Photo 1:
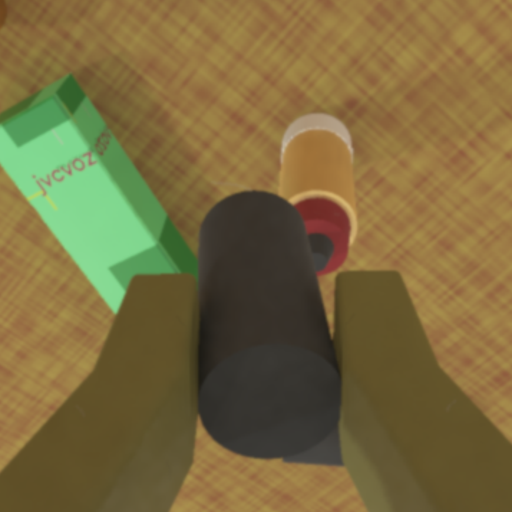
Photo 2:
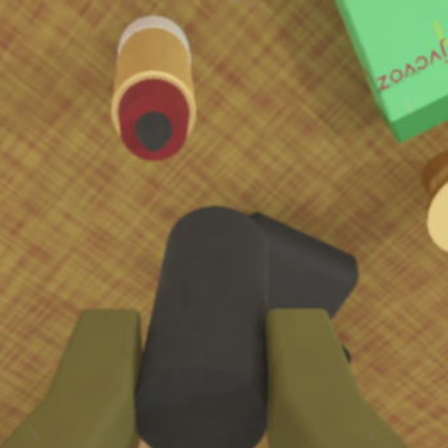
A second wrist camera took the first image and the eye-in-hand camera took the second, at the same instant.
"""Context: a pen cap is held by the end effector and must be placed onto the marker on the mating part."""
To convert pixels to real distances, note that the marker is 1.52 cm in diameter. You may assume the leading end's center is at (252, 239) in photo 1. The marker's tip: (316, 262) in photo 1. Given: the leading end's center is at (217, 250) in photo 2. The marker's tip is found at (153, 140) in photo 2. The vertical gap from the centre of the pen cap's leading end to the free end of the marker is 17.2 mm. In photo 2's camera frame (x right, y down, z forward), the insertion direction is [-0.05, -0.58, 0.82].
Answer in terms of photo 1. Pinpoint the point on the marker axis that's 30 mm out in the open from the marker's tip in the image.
(315, 352)

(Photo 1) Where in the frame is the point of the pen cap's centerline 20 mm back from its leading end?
(259, 299)

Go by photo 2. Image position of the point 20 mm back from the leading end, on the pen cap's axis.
(210, 312)

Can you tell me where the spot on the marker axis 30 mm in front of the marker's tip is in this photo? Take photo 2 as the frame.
(153, 211)

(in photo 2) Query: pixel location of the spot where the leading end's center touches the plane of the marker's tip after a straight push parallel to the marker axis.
(211, 208)

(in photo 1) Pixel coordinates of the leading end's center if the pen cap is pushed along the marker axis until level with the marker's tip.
(258, 195)

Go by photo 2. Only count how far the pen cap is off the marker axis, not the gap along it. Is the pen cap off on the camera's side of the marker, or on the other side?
the other side

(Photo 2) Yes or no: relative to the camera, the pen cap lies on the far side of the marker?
Yes

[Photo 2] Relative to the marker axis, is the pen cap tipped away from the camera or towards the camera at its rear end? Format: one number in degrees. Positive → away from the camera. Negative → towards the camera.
0.8

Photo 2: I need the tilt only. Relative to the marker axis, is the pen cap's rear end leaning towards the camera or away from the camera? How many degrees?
0.8° away

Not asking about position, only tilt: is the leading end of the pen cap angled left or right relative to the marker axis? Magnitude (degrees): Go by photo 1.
7.0° left

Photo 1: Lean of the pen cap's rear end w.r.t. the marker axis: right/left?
right
